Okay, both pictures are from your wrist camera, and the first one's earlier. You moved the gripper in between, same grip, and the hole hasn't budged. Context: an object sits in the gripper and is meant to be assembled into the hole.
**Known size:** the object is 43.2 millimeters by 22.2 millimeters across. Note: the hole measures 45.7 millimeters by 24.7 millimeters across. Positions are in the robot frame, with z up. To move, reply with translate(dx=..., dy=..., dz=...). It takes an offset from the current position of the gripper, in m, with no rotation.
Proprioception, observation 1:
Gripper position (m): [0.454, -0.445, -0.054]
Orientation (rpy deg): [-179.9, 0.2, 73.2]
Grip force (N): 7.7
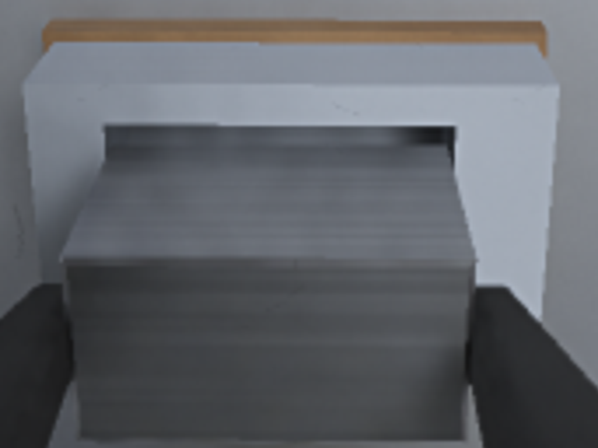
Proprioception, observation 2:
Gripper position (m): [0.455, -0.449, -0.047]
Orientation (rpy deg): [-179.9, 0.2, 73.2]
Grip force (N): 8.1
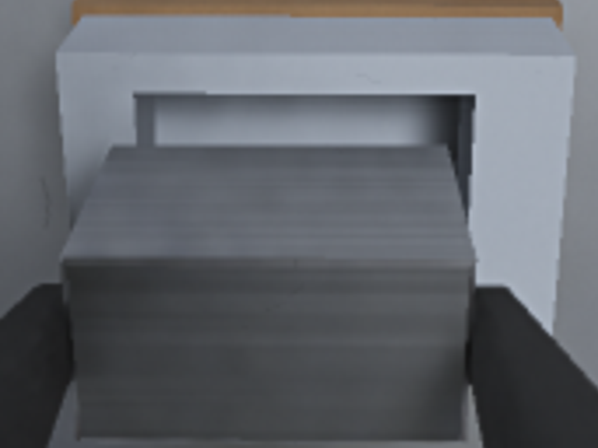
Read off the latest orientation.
[-179.9, 0.2, 73.2]
